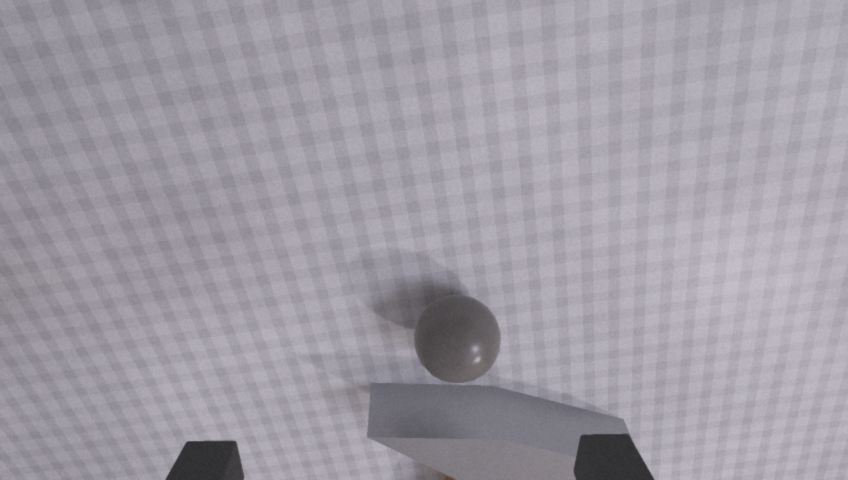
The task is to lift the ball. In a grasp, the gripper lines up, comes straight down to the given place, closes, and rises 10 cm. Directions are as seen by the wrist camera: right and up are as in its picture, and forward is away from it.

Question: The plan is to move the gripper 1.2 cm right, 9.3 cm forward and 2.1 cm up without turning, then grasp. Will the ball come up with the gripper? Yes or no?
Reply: Yes
